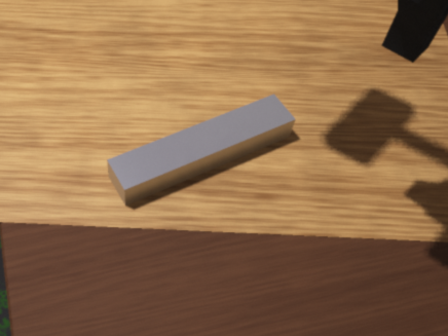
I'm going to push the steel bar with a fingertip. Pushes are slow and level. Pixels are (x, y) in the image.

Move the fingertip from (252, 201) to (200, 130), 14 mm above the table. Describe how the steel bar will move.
It slides, and turns counterclockwise by about 20° (seen from above).
